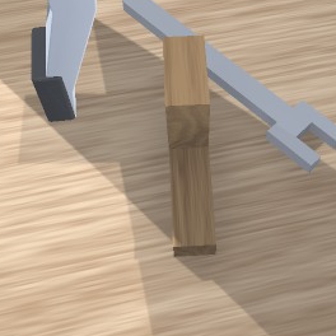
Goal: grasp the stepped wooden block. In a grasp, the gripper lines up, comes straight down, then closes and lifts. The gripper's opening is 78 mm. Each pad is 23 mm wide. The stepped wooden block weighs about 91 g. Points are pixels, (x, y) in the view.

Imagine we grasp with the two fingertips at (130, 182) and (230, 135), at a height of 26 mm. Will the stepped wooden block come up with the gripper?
No.
